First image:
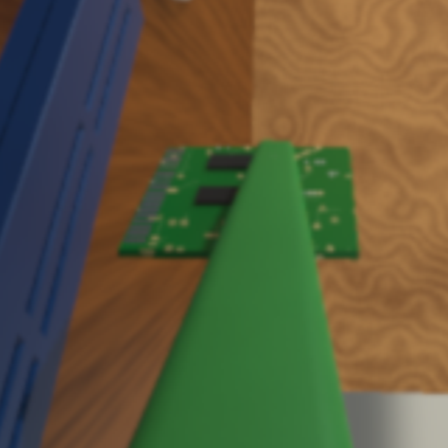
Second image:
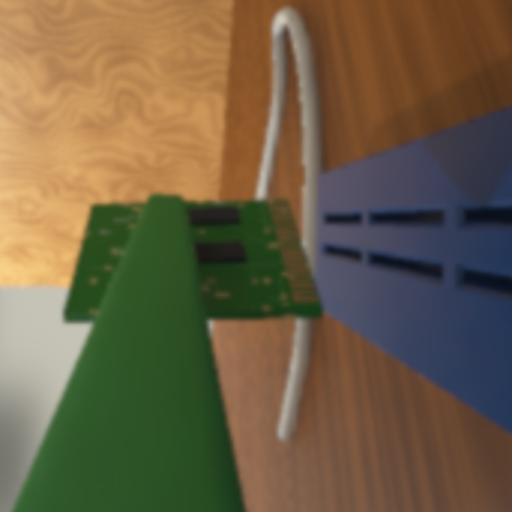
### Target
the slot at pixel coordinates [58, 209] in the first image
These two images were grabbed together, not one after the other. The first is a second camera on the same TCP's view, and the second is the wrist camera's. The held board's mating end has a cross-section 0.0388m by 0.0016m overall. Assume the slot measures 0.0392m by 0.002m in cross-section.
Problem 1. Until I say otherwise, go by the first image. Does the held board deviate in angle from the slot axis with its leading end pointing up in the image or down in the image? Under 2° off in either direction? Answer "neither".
neither
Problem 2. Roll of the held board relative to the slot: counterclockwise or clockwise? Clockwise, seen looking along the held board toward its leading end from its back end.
clockwise
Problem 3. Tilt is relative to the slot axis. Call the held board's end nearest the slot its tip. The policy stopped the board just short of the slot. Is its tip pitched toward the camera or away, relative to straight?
Its tip is pitched away from the camera.
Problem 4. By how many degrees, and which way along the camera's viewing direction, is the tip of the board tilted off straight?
2° away from the camera
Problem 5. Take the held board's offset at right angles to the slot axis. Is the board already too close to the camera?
No
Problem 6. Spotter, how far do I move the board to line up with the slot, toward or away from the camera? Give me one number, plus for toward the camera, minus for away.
+4.1 mm
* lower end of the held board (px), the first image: (145, 195)
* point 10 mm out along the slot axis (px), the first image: (114, 210)
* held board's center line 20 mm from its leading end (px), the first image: (254, 195)
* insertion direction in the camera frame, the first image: [-1.00, -0.02, 0.03]
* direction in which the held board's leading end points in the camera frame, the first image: [-1.00, 0.00, 0.06]
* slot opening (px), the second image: (398, 263)
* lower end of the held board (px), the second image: (303, 250)
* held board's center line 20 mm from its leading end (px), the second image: (184, 252)
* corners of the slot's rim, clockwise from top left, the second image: (367, 252), (441, 265), (441, 279), (367, 262)
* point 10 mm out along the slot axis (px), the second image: (336, 262)
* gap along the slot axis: 14.6 mm
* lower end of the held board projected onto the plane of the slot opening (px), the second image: (390, 252)
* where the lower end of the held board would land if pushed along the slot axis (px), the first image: (67, 193)
